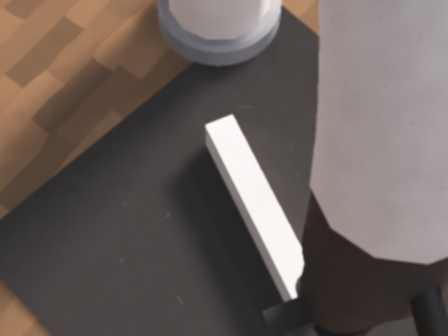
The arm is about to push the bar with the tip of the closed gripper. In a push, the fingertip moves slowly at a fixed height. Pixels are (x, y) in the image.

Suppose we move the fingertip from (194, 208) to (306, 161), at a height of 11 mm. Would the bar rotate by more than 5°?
Yes.
